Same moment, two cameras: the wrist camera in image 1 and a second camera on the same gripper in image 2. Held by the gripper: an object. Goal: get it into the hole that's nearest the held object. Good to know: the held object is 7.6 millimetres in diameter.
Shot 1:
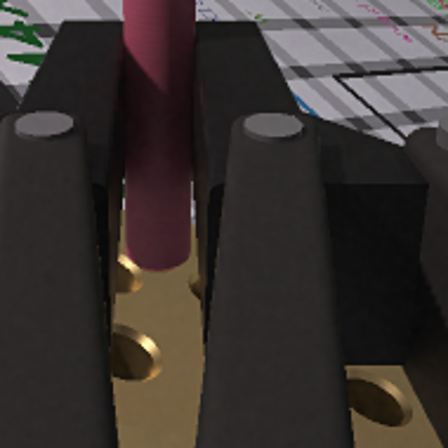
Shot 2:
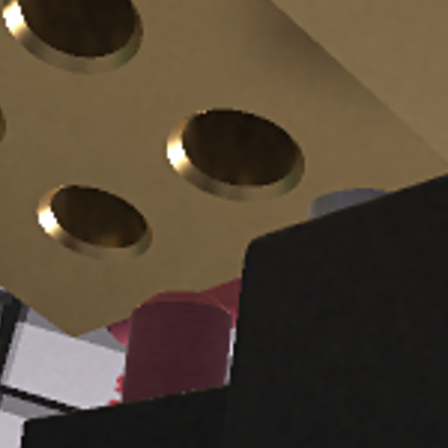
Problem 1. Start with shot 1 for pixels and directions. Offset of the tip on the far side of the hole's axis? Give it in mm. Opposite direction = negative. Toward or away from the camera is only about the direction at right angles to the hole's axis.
-0.8

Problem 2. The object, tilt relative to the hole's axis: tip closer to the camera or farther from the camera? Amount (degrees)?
Farther, 4.3°

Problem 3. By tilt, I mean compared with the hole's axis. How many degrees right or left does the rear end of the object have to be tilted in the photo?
18.2° right.

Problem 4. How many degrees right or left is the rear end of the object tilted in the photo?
18.2° left.
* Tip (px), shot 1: (158,261)
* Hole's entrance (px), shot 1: (121,350)
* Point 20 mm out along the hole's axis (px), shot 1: (174,216)
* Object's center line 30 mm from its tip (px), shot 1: (159,18)
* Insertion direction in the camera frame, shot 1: [-0.32, 0.86, 0.39]
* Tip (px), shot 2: (183,301)
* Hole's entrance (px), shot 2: (234,157)
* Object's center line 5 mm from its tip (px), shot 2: (175,364)
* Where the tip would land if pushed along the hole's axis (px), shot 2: (242,155)
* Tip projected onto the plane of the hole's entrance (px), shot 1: (120,354)
